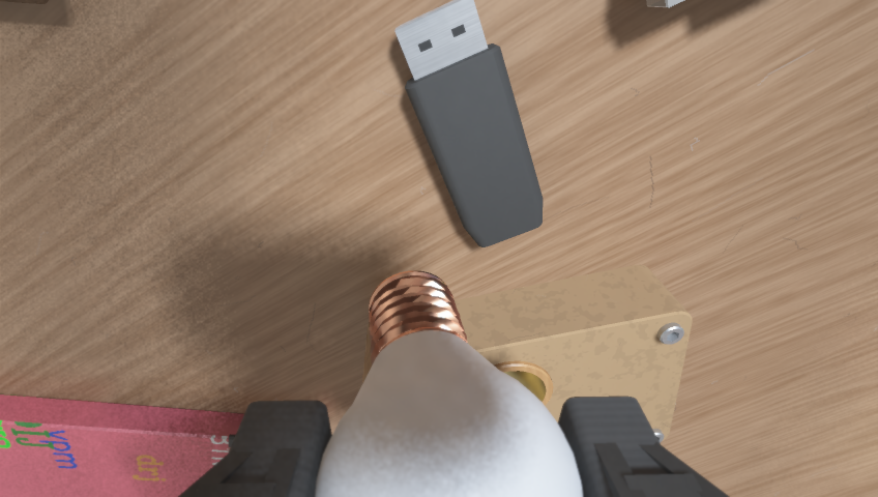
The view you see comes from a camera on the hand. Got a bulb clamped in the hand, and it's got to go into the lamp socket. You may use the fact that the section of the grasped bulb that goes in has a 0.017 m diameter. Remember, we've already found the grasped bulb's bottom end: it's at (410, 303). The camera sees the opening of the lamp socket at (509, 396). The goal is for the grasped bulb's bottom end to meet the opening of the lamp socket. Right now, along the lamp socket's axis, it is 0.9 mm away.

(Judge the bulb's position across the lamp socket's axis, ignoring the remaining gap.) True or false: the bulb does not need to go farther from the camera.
False
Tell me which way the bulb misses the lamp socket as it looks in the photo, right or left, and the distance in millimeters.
Left, 18 millimeters
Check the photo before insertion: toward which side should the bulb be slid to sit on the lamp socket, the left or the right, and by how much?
The right, 18 mm
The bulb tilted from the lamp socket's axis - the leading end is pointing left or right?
Left
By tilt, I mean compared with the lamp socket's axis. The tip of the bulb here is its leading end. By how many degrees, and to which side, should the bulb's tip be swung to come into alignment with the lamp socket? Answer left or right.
6 degrees, right
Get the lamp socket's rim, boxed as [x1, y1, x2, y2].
[472, 371, 545, 419]
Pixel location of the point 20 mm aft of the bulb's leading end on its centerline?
(426, 384)
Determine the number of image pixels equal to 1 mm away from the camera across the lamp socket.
2.6
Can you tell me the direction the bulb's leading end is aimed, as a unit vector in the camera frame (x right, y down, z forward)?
[-0.18, -0.53, 0.83]
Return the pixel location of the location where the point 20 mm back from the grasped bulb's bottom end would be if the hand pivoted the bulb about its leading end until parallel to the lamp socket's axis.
(413, 384)
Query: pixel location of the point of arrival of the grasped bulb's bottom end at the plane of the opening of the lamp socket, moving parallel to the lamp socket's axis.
(410, 300)
